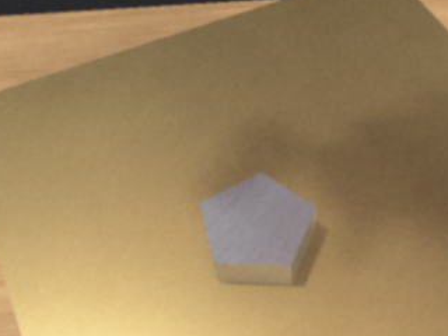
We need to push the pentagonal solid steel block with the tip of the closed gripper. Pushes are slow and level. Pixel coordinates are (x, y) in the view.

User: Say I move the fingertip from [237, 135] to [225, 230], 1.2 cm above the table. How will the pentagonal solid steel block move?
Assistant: It slides, and turns counterclockwise by about 30° (seen from above).
